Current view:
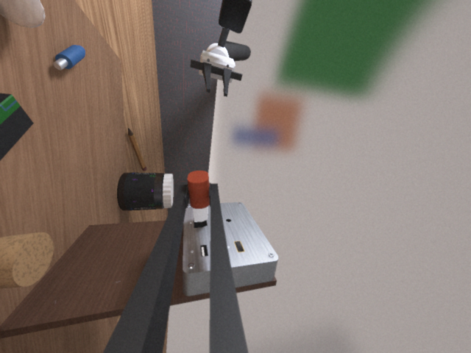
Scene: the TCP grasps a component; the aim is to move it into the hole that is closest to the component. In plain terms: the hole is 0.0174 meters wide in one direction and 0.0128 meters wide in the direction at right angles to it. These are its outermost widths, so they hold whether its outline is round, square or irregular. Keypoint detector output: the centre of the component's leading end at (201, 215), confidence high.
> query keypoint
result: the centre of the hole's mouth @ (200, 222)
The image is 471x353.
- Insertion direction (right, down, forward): [-0.09, 0.95, 0.30]
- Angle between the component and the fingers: 90°
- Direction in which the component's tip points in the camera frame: [-0.03, 0.88, 0.48]
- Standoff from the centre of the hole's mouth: 9 mm
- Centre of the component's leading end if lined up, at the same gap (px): (200, 214)
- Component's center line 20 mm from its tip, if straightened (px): (202, 196)
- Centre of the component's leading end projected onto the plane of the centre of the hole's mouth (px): (201, 223)

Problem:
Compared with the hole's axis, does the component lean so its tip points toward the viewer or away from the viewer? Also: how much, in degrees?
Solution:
11° away

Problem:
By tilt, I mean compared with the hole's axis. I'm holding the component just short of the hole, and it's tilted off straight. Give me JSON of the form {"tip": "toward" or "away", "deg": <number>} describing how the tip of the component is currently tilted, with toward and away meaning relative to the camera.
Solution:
{"tip": "away", "deg": 11}

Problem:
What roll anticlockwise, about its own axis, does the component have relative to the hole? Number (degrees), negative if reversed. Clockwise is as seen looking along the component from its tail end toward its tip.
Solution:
-7

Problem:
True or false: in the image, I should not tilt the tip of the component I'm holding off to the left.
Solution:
False

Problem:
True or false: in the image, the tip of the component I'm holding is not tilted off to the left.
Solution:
True
